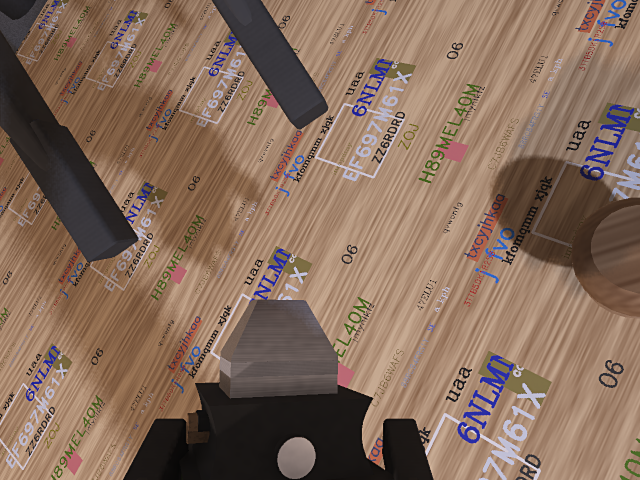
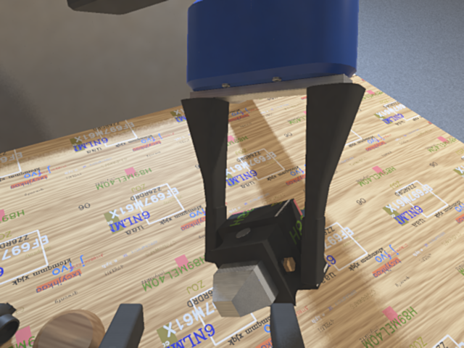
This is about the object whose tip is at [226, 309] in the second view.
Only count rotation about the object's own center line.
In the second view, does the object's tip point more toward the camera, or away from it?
Toward
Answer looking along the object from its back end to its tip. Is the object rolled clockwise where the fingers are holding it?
Yes
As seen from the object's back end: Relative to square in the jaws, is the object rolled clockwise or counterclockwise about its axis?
Clockwise
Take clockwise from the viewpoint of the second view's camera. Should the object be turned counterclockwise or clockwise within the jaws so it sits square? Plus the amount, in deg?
Clockwise, 19 degrees
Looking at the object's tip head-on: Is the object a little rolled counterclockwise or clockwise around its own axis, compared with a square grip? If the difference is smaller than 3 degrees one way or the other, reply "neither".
Counterclockwise
